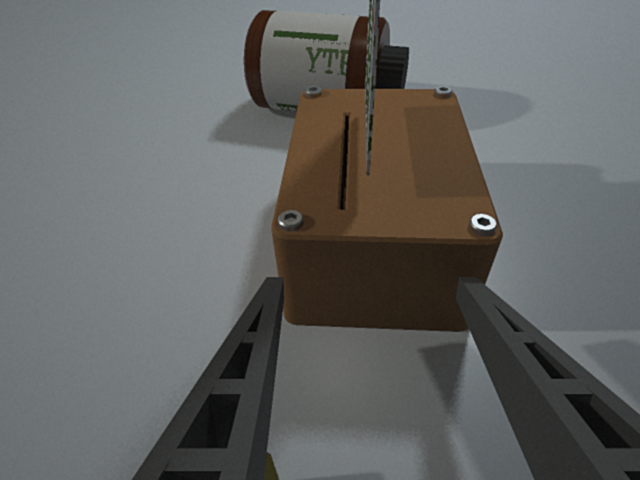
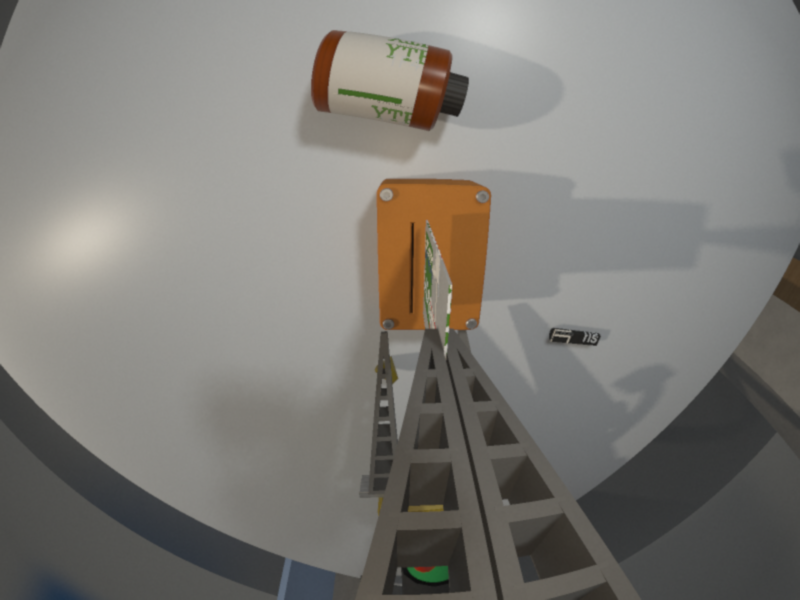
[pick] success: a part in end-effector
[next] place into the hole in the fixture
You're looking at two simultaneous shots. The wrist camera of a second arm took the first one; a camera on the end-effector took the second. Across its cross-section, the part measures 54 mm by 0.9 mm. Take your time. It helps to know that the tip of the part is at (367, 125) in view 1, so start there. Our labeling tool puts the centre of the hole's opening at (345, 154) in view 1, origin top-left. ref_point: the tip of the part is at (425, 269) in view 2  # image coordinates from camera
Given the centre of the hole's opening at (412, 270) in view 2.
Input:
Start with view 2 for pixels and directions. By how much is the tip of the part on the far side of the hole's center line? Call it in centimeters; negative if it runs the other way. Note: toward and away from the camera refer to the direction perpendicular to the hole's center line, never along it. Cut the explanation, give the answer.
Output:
-0.28

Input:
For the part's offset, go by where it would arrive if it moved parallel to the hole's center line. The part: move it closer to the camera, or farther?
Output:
Farther

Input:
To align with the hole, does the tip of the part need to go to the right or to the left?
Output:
Left
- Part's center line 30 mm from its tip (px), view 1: (372, 26)
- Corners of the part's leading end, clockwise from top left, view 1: (365, 89), (367, 89), (369, 172), (366, 172)
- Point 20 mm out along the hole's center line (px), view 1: (345, 96)
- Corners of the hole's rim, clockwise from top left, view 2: (411, 224), (414, 224), (412, 312), (410, 312)
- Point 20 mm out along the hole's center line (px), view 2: (413, 284)
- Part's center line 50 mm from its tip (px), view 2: (434, 312)
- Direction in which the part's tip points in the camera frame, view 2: [0.00, -0.43, 0.90]
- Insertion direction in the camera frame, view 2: [0.00, -0.43, 0.90]
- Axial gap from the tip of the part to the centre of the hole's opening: 0.82 cm
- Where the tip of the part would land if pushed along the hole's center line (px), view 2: (424, 264)
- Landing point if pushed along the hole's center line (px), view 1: (366, 148)
